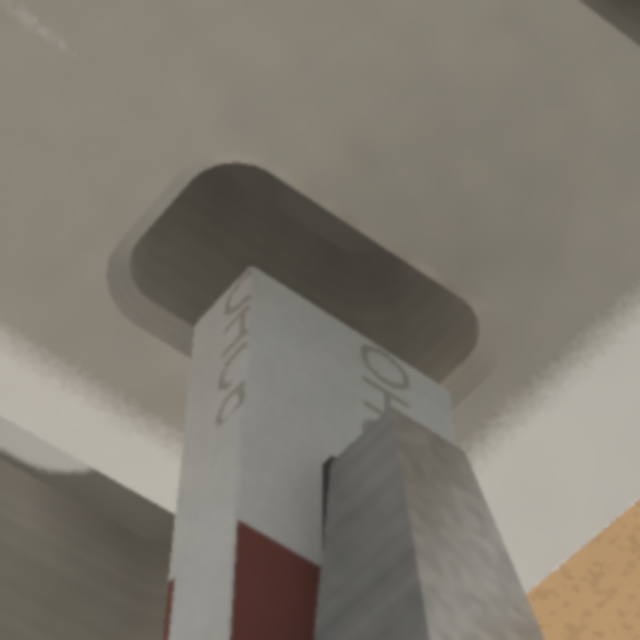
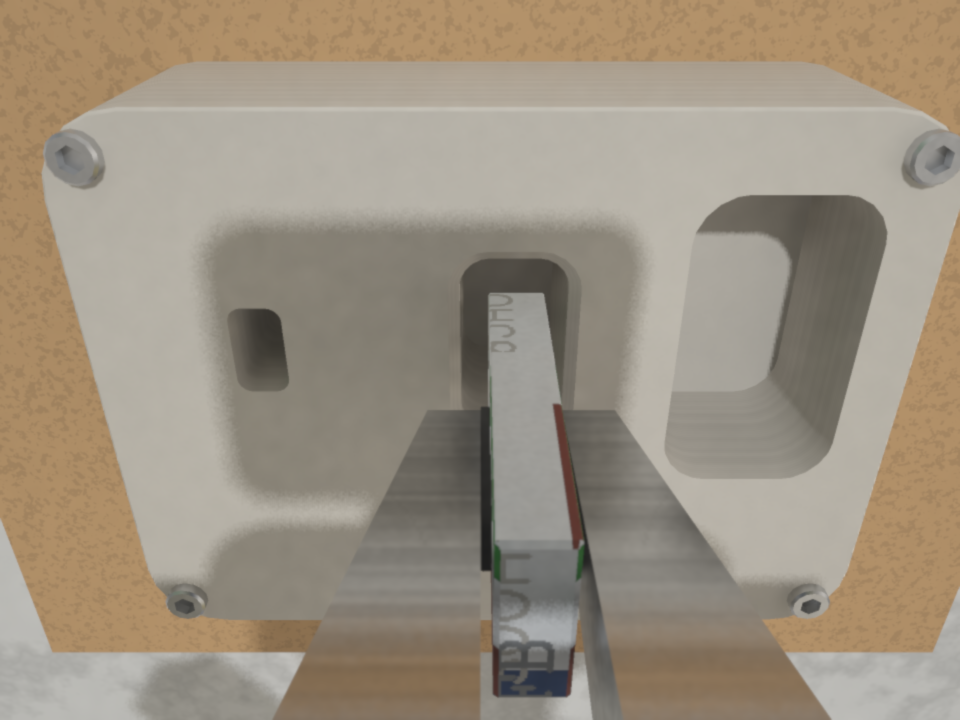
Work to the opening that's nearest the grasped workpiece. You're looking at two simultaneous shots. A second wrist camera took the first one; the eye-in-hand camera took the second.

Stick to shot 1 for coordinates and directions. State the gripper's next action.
It's lined up and straight, so push it straight in.
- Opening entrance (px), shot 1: (306, 312)
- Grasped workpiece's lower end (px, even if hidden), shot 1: (324, 356)
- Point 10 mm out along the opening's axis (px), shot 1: (305, 401)
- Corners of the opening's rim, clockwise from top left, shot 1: (223, 153), (503, 337), (380, 453), (106, 286)
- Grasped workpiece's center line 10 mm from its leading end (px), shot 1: (323, 449)
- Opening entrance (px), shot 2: (513, 351)
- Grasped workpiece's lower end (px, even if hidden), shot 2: (514, 354)
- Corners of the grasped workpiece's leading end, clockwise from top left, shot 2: (491, 294), (540, 294), (535, 410), (490, 410)
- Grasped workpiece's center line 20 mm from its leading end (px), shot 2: (521, 447)
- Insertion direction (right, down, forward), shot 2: [0.00, -0.50, 0.87]
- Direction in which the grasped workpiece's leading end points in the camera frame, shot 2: [0.00, -0.50, 0.87]
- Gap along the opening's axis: 3.8 mm
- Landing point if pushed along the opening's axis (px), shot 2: (513, 340)
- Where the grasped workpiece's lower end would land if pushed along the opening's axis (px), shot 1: (323, 323)
